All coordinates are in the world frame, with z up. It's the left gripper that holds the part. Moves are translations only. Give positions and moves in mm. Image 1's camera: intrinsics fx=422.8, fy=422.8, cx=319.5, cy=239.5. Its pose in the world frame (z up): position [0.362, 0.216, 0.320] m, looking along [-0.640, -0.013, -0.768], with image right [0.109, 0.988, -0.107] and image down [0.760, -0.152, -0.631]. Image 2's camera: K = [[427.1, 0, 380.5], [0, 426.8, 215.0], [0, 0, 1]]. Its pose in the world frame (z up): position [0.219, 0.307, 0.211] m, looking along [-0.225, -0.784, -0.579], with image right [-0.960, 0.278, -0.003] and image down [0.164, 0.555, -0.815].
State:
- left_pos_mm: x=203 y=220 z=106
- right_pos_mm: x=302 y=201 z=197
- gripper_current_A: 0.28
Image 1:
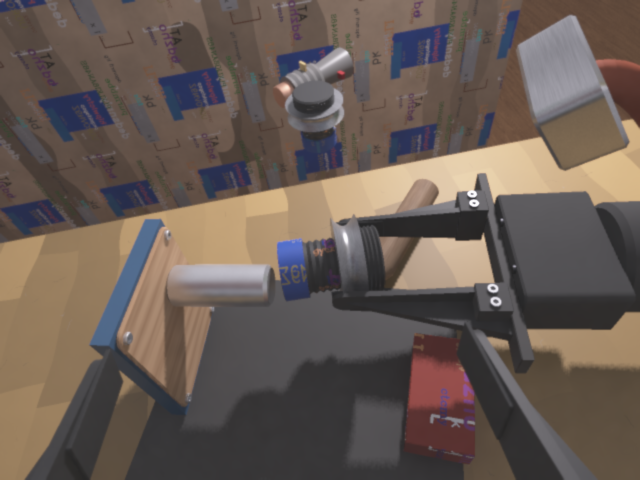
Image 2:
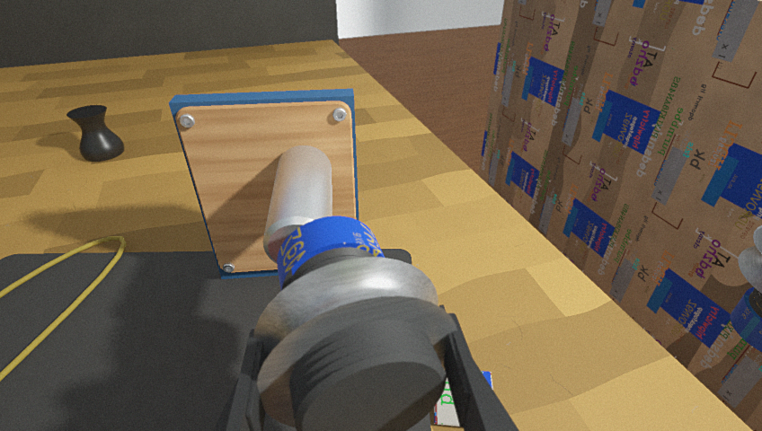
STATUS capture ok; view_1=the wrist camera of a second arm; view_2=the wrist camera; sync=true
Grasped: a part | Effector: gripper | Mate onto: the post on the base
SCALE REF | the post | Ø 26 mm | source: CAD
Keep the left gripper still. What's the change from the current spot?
x=0 y=0 z=0
